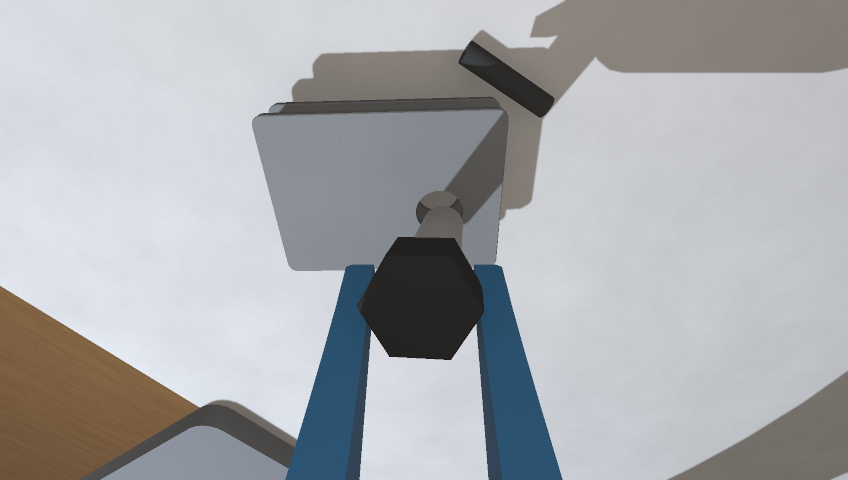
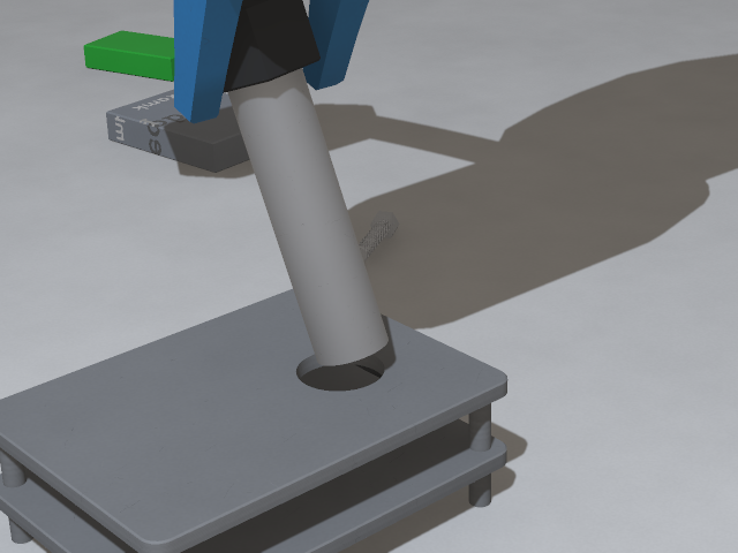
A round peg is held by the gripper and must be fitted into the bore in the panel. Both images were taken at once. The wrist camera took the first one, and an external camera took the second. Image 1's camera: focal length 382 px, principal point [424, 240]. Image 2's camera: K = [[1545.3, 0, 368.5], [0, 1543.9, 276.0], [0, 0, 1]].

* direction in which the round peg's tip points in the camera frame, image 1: [0.11, -0.26, 0.96]
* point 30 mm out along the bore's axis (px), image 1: [442, 252]
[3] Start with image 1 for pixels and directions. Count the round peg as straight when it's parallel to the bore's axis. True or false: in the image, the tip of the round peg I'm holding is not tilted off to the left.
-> True
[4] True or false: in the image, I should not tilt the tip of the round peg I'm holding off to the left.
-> False
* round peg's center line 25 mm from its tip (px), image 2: [318, 244]
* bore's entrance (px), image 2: [340, 369]
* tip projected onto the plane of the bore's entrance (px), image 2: [353, 372]
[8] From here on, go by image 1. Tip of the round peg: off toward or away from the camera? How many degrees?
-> Away, 17°
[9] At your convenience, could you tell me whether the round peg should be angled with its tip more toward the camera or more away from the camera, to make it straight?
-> Toward
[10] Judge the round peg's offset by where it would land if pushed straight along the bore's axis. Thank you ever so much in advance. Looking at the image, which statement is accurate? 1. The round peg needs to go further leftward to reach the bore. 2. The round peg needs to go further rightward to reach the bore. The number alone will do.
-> 1
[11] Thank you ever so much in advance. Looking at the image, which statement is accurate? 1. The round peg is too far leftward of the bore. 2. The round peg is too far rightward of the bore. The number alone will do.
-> 2
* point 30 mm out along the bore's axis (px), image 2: [335, 245]
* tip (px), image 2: [352, 349]
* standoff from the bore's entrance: 5.7 mm
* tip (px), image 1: [442, 225]
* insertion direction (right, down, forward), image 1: [0.00, -0.53, 0.85]
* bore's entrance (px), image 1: [439, 212]
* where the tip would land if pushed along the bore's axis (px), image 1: [442, 218]
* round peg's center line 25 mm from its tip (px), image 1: [438, 242]
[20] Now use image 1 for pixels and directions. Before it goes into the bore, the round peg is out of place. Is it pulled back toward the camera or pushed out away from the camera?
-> Pushed out
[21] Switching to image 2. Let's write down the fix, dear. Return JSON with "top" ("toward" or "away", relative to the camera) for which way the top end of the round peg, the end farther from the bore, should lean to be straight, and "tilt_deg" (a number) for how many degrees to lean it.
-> {"top": "toward", "tilt_deg": 9}
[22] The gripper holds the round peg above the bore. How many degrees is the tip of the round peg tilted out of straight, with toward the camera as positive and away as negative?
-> +9°
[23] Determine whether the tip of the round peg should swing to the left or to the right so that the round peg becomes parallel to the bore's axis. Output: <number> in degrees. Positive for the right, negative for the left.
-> -15
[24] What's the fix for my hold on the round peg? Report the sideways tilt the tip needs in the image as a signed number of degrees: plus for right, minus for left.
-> -15°
